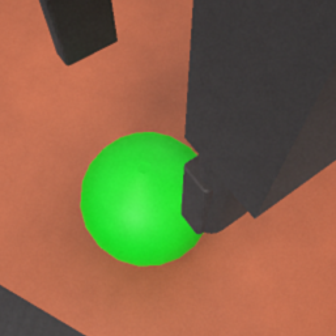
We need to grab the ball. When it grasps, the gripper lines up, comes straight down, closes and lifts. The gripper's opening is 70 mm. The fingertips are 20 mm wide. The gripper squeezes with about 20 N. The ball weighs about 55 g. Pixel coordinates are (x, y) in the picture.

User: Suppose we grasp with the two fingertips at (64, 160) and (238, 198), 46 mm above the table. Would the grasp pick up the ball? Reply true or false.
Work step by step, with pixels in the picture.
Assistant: Way in: clear.
The fingers overlap it by 10 mm from their tips.
They meet a corner or a slope.
That's too steep for friction to hold.
Answer: false
